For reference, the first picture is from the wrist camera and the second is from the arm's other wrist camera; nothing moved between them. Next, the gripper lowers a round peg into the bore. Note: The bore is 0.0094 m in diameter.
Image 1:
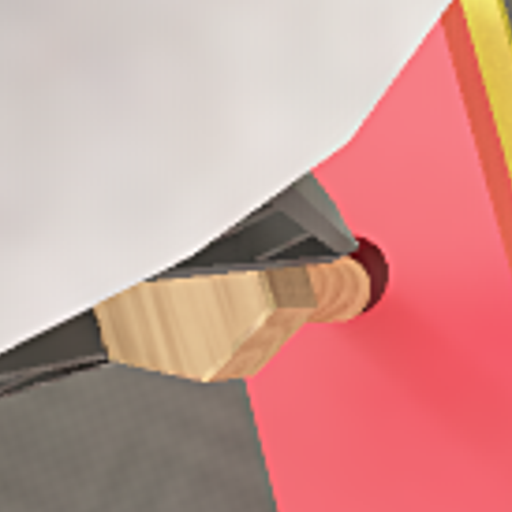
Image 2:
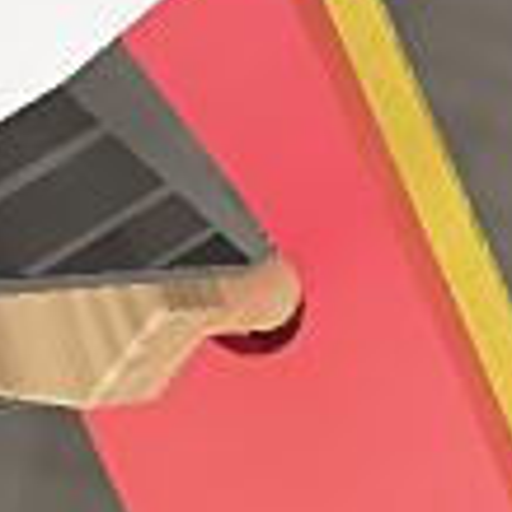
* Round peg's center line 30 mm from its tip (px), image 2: (81, 292)
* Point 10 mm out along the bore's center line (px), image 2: (210, 318)
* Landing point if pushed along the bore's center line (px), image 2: (260, 288)

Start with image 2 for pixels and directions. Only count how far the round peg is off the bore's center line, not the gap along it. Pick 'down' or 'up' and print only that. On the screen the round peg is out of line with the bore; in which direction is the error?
up

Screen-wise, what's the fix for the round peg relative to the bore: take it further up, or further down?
Take it further down on the screen.
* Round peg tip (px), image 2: (258, 289)

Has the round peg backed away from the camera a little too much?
No

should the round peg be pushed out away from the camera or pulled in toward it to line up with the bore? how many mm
pushed out away from the camera, 1 mm
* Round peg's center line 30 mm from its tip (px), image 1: (205, 286)
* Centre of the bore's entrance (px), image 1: (348, 276)

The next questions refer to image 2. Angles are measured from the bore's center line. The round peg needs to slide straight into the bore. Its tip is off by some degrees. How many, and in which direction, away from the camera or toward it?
3 degrees, toward the camera.

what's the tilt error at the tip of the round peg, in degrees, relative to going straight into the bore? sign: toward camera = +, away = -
+3°
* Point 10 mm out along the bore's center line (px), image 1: (306, 265)
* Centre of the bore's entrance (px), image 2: (251, 306)
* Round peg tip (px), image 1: (337, 288)
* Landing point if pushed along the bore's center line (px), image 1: (339, 289)
